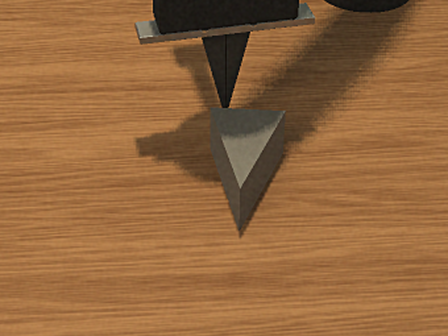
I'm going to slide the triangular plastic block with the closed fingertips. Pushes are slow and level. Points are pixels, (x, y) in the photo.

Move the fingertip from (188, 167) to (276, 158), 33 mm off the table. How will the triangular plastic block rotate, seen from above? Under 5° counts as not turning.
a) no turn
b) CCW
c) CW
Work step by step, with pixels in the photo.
In the photo, it goes mostly right.
The center of mass is at (244, 155). Projected to the push's height, it's at (245, 138).
The push's line passes below the center of mass.
Pushing right, below the center of mass, turns it counterclockwise.
Answer: b
